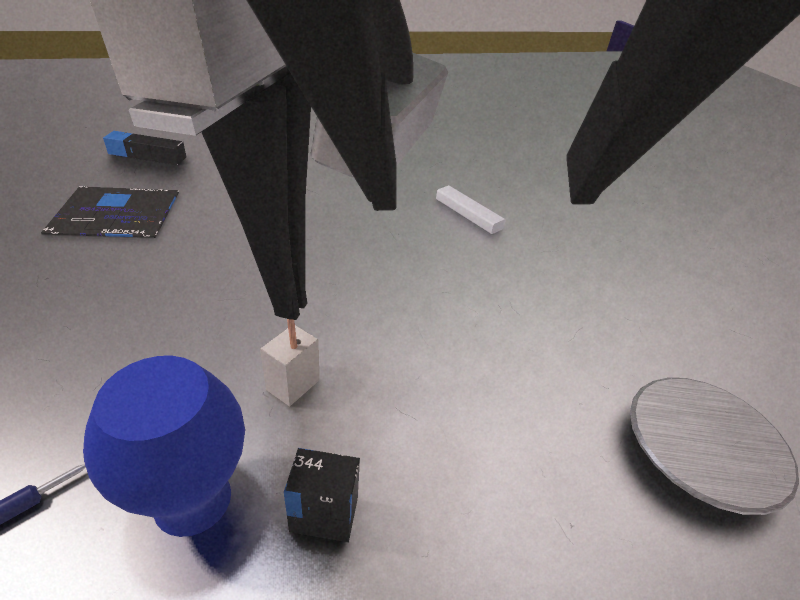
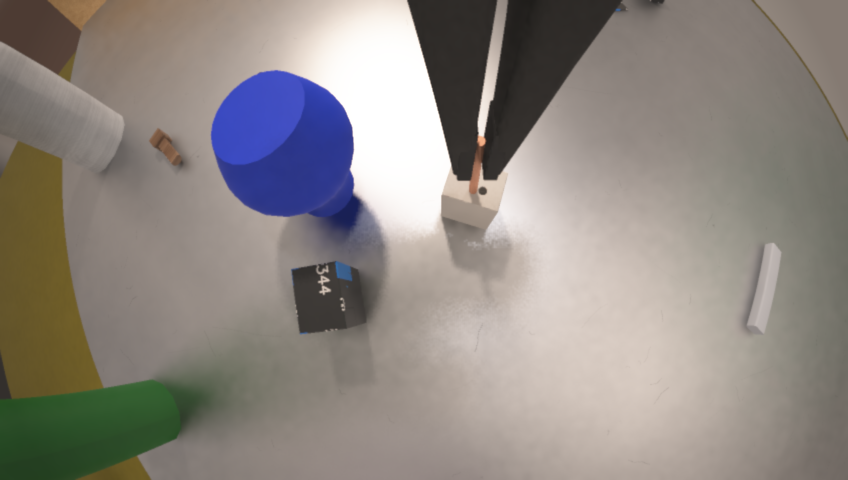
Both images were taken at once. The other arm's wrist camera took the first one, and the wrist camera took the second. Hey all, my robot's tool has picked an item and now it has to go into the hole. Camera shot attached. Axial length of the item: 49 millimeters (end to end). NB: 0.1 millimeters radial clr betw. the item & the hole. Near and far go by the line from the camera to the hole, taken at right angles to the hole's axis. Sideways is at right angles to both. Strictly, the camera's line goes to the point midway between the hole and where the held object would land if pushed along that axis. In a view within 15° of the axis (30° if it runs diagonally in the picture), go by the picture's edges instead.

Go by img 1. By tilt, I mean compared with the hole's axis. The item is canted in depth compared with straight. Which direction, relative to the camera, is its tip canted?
Away from the camera
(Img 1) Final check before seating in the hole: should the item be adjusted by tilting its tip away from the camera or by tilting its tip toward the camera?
It should be adjusted by tilting its tip 3° toward the camera.
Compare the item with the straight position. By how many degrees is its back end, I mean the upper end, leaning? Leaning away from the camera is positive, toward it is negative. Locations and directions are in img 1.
-3°
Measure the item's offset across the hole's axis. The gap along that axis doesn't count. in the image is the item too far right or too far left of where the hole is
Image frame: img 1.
too far left
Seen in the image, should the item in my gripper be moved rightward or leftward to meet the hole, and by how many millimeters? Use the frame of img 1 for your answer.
Rightward, 2 mm
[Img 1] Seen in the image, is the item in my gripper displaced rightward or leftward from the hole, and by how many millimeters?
Leftward, 2 mm
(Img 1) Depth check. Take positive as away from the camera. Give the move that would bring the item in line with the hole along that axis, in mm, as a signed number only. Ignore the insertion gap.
+4
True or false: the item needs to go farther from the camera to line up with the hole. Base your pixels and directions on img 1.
True
